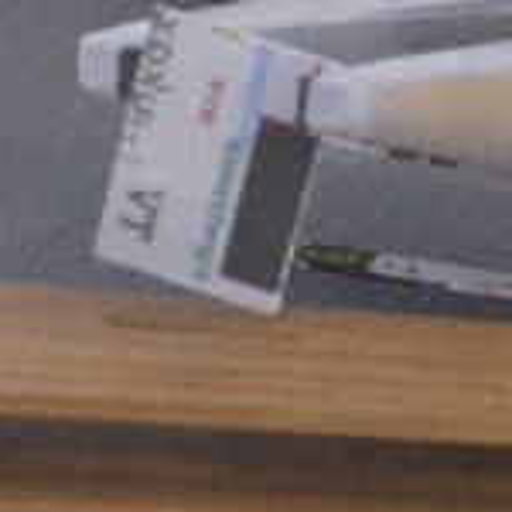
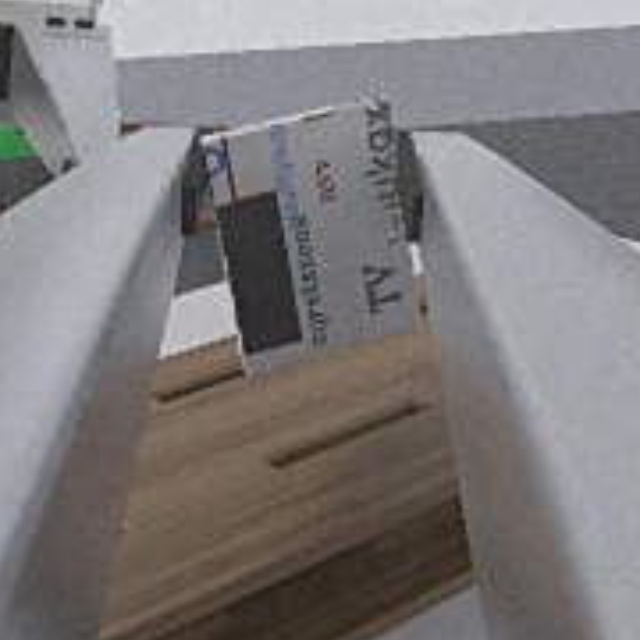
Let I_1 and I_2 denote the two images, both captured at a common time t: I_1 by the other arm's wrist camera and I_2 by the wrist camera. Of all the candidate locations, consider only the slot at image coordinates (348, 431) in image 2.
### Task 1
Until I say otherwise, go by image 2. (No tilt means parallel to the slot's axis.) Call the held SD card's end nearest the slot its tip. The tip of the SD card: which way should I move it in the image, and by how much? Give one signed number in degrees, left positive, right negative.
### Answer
7.4°

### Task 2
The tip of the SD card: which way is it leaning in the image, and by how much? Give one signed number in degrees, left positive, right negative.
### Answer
-7.4°

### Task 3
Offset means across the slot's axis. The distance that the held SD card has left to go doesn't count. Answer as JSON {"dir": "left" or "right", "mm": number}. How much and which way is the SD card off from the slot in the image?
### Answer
{"dir": "left", "mm": 2}

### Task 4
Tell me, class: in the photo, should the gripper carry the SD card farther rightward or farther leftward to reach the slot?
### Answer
It should carry it farther rightward.

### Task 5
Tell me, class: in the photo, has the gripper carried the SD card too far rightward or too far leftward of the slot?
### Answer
It has carried it too far leftward.

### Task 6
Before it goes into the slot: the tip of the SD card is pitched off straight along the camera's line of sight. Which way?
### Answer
Away from the lens

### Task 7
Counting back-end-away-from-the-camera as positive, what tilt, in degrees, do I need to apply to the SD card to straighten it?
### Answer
4.9 degrees

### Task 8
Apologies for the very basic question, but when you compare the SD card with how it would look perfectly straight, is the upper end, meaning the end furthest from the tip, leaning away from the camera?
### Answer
No

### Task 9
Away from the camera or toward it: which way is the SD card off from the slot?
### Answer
away

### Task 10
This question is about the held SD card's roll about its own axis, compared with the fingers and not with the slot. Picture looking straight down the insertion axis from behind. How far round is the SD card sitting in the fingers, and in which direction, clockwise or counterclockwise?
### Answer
17.0° counterclockwise

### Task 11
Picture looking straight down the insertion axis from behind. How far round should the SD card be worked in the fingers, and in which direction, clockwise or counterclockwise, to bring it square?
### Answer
17.0° clockwise

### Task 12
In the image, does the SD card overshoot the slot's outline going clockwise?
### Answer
Yes.

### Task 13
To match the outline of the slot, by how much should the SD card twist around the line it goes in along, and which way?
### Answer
Anticlockwise, 24.3°.
